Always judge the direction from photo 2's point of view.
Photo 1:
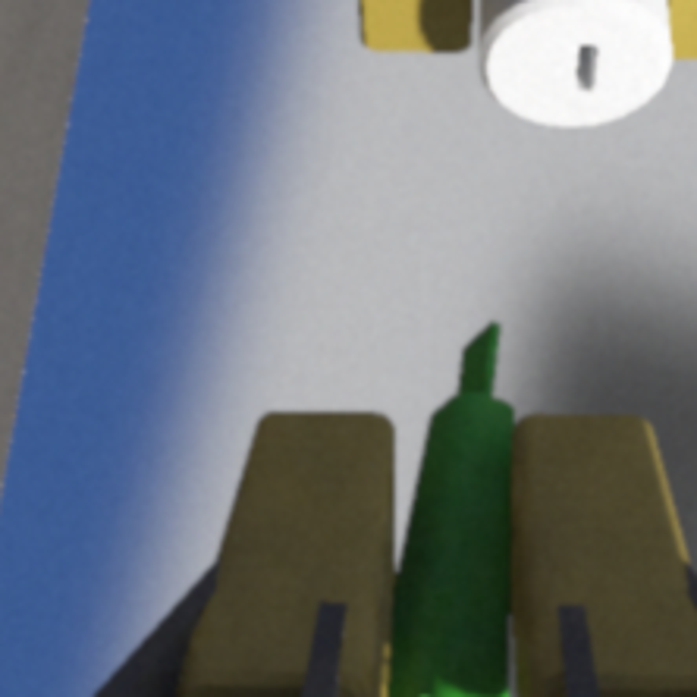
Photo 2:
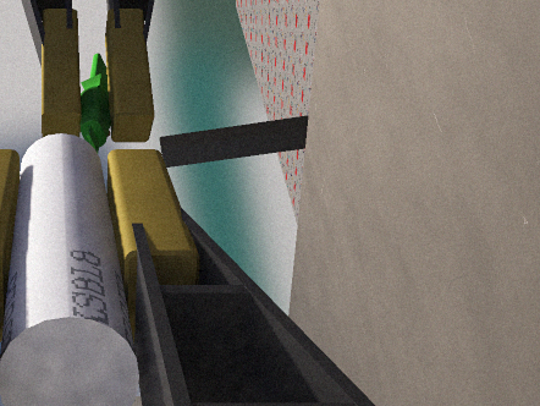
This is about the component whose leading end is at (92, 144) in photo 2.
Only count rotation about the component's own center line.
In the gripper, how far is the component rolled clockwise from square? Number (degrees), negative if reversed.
-26
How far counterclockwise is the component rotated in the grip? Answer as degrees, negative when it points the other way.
+26
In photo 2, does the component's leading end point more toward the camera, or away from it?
Toward
